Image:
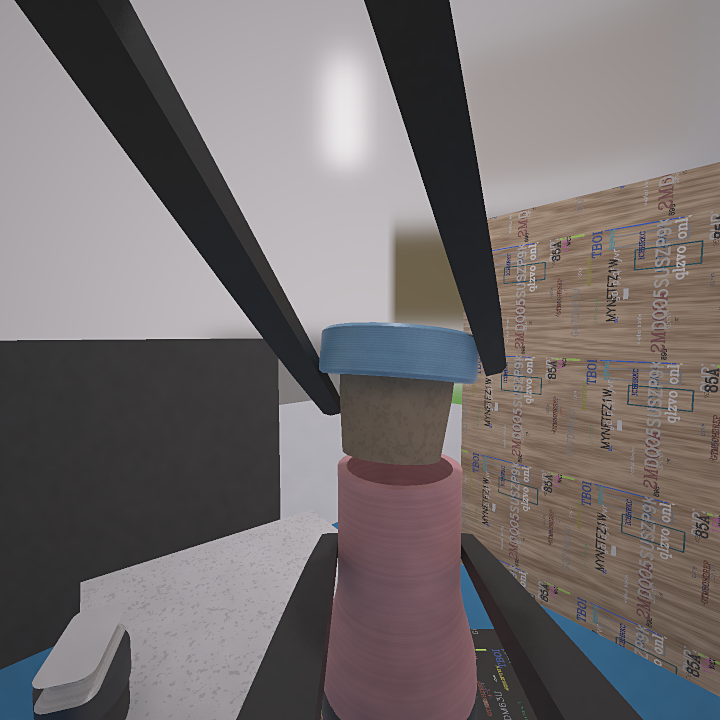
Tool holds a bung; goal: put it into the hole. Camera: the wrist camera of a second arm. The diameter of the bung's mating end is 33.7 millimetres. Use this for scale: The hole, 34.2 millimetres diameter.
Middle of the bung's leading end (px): (390, 453)
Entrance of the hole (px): (398, 464)
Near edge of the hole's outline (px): (399, 485)
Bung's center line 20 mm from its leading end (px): (395, 387)
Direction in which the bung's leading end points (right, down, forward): [-0.08, 1.00, -0.06]
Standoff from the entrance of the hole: 7 mm
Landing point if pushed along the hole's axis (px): (390, 474)

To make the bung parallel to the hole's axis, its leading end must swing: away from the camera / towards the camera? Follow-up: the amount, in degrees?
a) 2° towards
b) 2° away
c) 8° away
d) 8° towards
c

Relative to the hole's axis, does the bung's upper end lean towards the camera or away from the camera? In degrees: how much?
8° away

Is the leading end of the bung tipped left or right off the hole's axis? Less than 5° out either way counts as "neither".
neither

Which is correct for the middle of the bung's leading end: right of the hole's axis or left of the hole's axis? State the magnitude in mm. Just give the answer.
3 mm left

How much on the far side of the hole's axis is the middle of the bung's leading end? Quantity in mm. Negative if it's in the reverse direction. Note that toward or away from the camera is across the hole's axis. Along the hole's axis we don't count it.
-9
